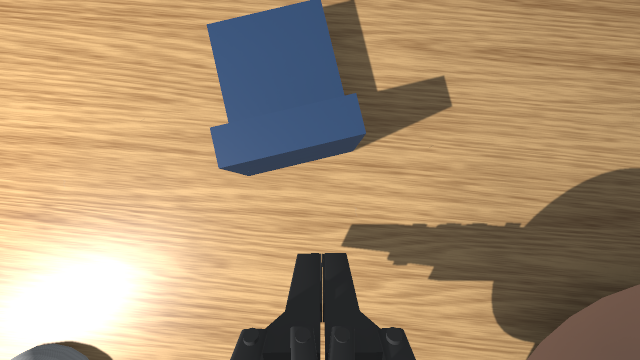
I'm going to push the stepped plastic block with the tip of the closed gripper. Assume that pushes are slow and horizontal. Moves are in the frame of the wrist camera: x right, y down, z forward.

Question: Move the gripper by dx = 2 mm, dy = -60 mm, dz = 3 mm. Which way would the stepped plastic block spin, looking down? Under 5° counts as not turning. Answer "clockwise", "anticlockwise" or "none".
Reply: anticlockwise

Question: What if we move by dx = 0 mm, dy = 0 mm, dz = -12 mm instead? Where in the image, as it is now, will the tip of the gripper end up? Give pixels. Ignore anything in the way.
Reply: (322, 271)

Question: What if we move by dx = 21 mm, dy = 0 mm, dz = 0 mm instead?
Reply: (370, 262)

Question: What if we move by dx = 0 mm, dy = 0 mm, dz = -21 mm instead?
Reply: (322, 280)

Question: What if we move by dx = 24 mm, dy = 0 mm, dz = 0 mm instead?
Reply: (378, 262)

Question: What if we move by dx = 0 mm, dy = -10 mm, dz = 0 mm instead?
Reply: (321, 239)

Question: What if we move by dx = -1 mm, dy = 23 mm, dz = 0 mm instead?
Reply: (319, 314)
